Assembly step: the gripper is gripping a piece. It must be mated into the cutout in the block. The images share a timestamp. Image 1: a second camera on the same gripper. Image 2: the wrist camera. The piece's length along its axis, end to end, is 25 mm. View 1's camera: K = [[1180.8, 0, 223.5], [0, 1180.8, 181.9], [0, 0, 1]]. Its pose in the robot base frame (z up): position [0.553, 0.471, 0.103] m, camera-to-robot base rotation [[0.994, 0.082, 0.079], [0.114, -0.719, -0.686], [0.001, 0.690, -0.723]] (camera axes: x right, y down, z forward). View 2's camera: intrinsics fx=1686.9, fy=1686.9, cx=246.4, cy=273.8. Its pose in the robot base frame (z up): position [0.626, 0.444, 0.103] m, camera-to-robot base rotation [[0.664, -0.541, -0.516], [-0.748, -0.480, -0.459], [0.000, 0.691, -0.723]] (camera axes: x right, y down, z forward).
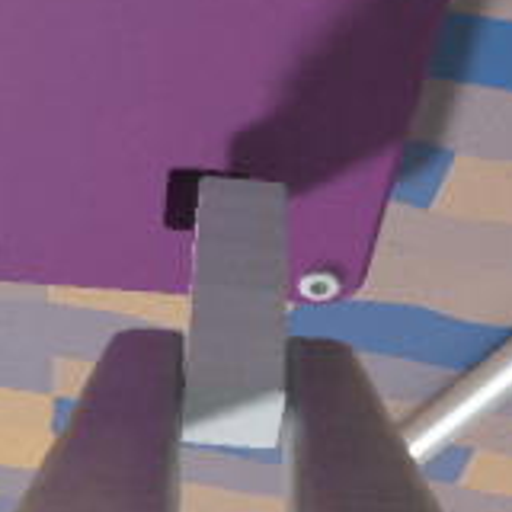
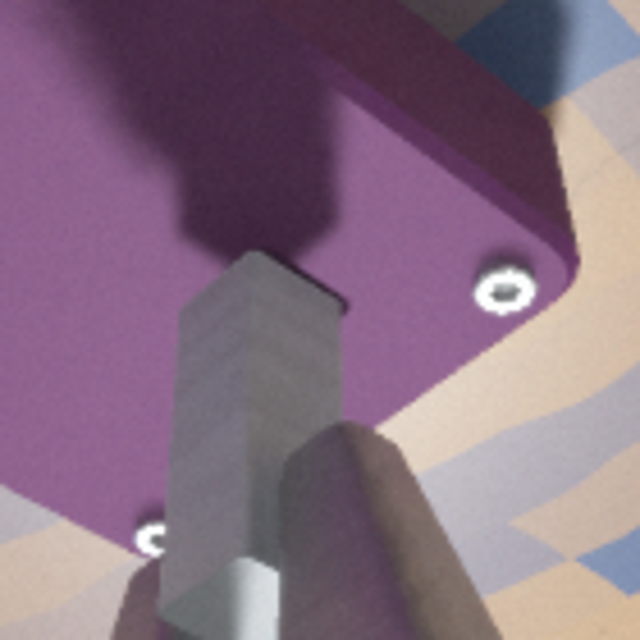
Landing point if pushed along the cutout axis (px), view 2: (259, 266)
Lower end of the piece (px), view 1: (239, 210)
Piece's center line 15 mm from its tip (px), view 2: (255, 480)
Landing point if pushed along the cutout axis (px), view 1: (239, 180)
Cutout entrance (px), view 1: (209, 201)
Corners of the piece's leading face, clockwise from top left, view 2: (175, 312), (252, 247), (345, 305), (266, 365)
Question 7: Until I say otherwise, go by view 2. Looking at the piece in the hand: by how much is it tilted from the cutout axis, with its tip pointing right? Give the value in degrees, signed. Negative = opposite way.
1
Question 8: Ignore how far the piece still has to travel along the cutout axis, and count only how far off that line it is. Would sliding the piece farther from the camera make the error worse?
No
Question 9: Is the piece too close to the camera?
Yes.
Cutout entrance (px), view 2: (268, 309)
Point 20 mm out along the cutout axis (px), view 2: (271, 526)
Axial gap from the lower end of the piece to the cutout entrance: 4.3 mm
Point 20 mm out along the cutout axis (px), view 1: (207, 354)
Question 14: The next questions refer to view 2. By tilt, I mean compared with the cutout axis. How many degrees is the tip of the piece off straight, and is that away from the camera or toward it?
2°, toward the camera
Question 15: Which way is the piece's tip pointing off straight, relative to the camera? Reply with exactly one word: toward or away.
toward
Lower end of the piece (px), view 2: (259, 308)
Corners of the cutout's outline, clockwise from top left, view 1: (168, 166), (258, 173), (247, 235), (161, 228)
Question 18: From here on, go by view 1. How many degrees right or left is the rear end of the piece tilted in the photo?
2° left.
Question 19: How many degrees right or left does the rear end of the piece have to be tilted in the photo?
2° right.
